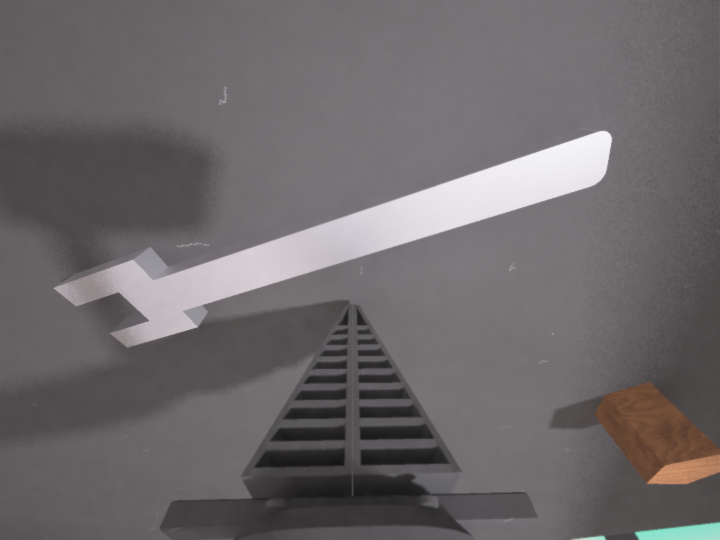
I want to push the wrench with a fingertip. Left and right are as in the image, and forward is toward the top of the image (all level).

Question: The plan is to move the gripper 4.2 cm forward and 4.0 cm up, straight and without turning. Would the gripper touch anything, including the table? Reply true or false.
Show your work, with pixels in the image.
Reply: Path of the gripper's tip: (352, 315) to (351, 302)
Height above the table: 0.6 cm to 4.6 cm
Nothing is in the way.
Answer: false

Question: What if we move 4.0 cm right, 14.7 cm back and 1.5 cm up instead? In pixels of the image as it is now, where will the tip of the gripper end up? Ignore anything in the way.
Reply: (407, 469)

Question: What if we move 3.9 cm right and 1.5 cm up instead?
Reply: (435, 336)
